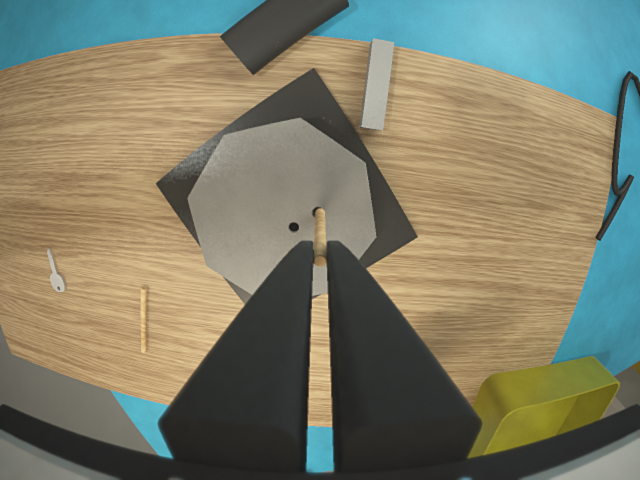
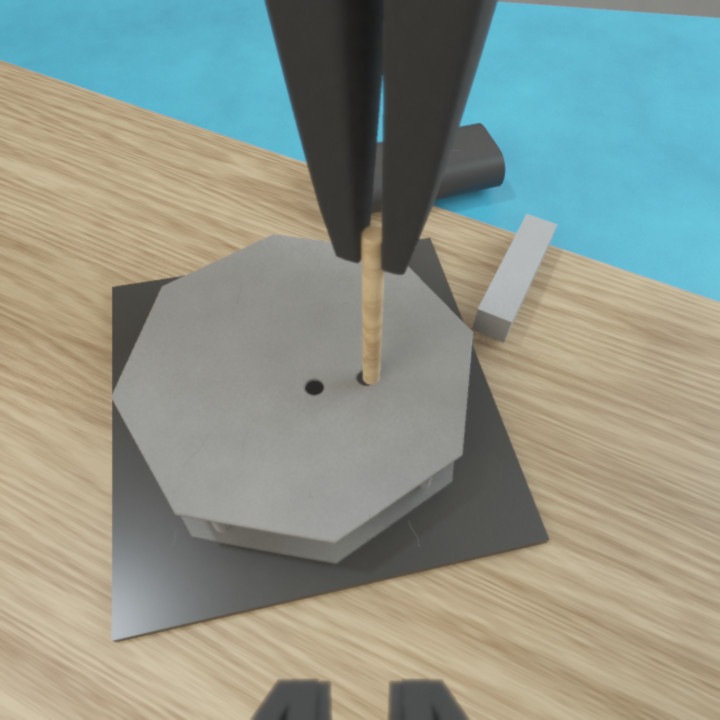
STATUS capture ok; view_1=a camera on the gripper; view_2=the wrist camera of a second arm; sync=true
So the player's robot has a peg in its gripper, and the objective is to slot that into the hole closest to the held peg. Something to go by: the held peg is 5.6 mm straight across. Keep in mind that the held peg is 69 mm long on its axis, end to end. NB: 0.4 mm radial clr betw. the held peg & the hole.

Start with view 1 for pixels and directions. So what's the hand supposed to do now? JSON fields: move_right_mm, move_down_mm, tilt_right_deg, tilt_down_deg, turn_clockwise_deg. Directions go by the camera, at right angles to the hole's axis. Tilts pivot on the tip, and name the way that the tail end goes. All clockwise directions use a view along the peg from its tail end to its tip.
{"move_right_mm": -1.7, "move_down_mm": 0.0, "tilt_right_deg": 0, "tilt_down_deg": -3, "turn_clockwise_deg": 0}
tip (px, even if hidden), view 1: (320, 212)
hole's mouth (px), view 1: (317, 212)
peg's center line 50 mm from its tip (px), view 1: (320, 244)
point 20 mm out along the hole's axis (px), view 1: (317, 221)
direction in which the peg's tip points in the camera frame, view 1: [0.00, -0.37, 0.93]
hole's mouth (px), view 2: (366, 376)
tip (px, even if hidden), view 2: (371, 377)
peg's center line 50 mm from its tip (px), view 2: (372, 284)
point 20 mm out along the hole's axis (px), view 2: (368, 341)
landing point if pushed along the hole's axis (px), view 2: (371, 378)
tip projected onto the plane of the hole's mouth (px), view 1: (320, 212)

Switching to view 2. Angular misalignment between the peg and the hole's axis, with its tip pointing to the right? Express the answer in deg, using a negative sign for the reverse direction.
1

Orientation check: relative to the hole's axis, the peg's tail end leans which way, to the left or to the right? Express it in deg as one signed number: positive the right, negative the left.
-1
